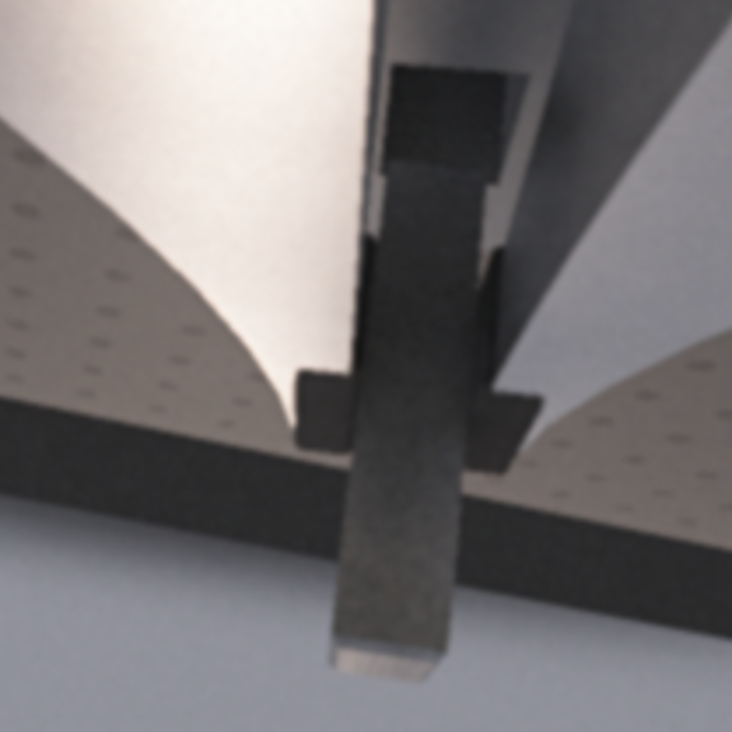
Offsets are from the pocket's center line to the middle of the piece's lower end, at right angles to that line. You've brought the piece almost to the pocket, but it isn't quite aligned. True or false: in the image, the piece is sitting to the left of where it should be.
True
